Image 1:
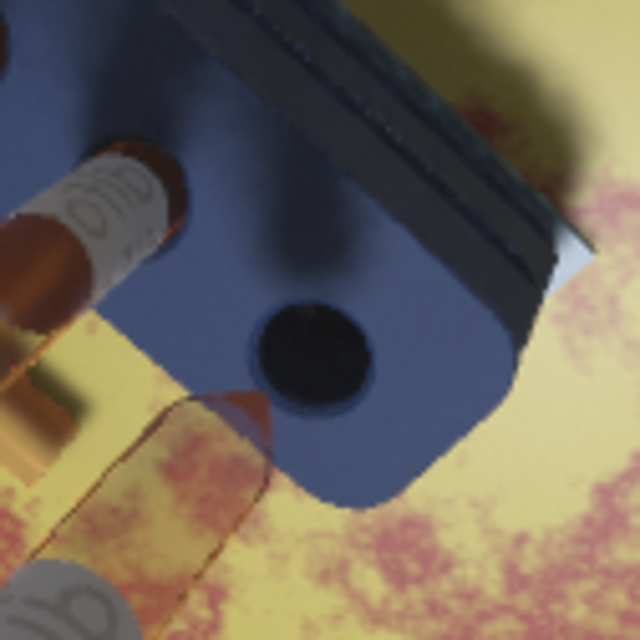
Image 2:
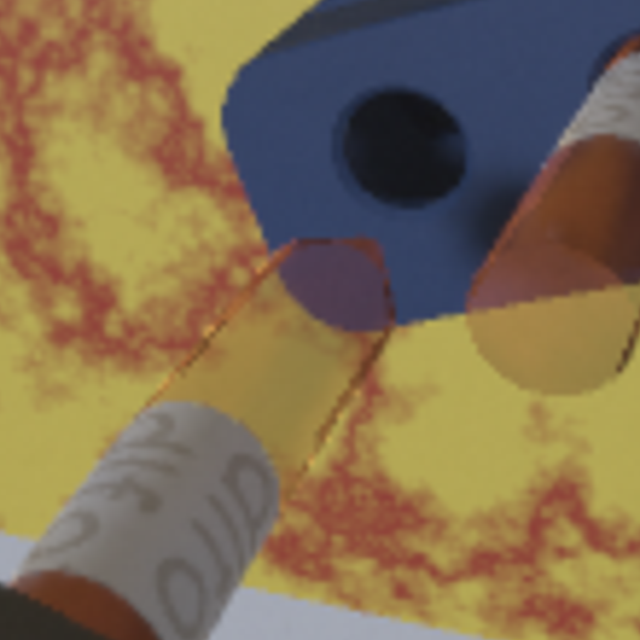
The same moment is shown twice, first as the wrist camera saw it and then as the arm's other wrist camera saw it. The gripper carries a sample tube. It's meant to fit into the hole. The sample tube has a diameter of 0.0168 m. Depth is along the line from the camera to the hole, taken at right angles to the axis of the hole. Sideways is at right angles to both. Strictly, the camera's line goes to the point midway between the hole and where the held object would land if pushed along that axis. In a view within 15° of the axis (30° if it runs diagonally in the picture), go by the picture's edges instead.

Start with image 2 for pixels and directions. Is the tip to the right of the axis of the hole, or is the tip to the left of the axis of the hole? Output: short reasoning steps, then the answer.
Tip at (366, 252), hole at (401, 154)
Gap along the axis ≈ 24.7 mm
Pushed straight in, it lands at (429, 168)
Its miss has a component of 30.7 px to the right
Scale that way ≈ 7.26 px/mm
Offset = 30.7 / 7.26 = 4.2 mm
Answer: right
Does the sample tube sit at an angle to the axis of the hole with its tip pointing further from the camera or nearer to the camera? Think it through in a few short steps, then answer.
If it were straight, the sample tube would be seen about 35° from end-on
It's seen about 30° from end-on
Its tail end leans 35 - 30 = 5° nearer to the camera, so its tip points further from the camera
Answer: further
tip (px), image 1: (255, 403)
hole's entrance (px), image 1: (310, 359)
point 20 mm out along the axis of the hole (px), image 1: (271, 417)
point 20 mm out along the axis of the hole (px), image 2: (347, 221)
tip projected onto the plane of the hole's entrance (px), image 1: (306, 333)
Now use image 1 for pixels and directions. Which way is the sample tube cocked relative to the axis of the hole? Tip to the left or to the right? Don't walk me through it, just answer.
right
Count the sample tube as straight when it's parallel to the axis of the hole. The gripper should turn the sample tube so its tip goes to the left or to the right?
So the tip goes to the left.
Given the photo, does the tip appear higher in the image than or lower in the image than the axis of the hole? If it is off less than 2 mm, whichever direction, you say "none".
higher
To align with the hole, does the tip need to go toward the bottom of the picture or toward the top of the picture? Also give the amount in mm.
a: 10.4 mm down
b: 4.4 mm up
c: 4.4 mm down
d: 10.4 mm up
c
